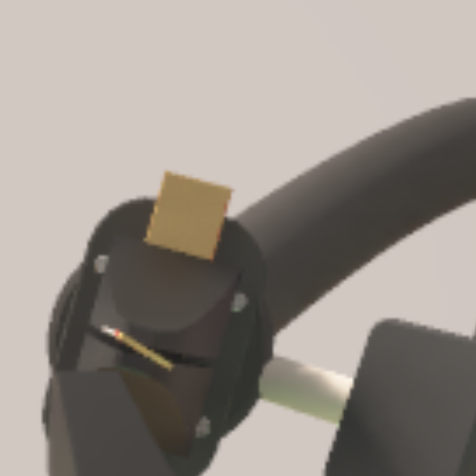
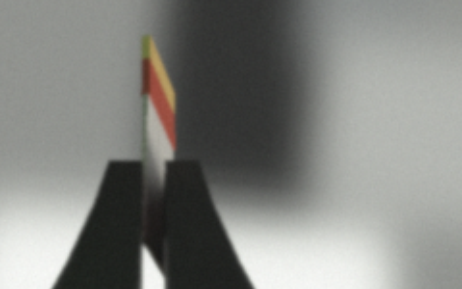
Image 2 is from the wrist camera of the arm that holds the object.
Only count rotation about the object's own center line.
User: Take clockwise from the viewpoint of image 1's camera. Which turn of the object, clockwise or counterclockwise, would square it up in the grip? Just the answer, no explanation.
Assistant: Counterclockwise

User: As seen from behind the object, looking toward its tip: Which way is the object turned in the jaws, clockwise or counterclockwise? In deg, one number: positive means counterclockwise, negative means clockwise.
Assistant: +16

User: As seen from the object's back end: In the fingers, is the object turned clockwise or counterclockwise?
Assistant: Counterclockwise

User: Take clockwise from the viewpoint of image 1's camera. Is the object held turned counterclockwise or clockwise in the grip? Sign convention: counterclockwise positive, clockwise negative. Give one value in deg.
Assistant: -16

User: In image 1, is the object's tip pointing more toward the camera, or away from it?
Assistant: Toward
